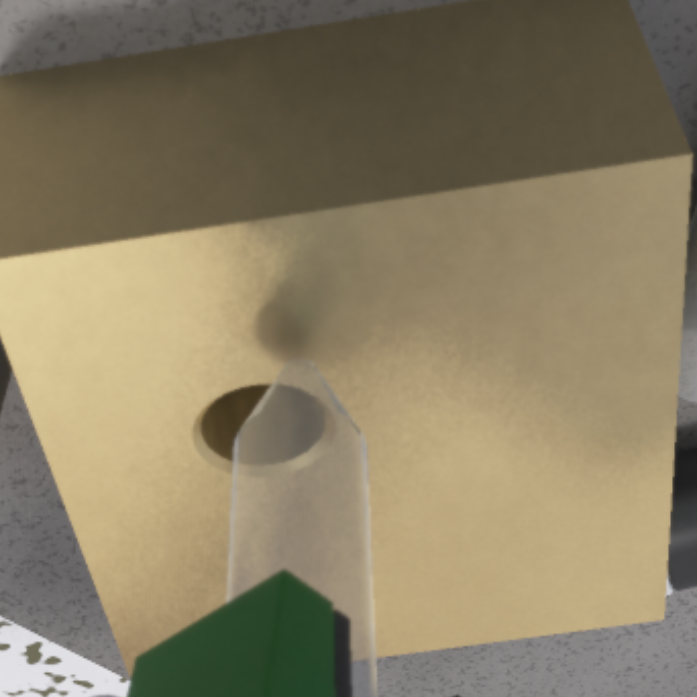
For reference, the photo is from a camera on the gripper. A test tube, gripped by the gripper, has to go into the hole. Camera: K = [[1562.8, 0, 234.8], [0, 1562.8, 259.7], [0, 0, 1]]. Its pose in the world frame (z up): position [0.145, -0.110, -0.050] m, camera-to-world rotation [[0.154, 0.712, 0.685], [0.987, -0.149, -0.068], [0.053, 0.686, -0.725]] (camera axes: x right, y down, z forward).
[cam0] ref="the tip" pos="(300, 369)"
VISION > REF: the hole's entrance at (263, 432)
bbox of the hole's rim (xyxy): [201, 390, 326, 471]
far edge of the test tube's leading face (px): (301, 380)
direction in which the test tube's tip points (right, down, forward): [0.03, -0.63, 0.78]
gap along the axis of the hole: 2.0 mm
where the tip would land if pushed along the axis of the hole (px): (298, 355)
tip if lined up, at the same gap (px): (265, 445)
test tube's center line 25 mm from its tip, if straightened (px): (322, 562)
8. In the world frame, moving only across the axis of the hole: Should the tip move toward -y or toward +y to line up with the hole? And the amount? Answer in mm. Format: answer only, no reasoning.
-y, 5.5 mm
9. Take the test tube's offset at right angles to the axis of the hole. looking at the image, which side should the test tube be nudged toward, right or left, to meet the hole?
left
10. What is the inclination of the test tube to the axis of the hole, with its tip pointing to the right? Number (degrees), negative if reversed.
5
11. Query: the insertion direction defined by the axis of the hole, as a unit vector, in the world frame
[0.00, 0.00, -1.00]
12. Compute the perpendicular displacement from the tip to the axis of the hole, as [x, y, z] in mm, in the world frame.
[11.8, -5.5, 0.0]
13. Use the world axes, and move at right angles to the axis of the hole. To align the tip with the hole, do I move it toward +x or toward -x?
+x
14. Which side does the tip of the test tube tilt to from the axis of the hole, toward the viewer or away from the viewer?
away
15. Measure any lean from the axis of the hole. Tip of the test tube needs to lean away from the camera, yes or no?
No
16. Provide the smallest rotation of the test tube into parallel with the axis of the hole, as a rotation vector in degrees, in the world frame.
[-4, 5, 0]
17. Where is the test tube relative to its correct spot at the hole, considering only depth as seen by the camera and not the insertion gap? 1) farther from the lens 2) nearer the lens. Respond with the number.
2
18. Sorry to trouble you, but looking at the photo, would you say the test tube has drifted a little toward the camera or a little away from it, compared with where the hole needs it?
toward
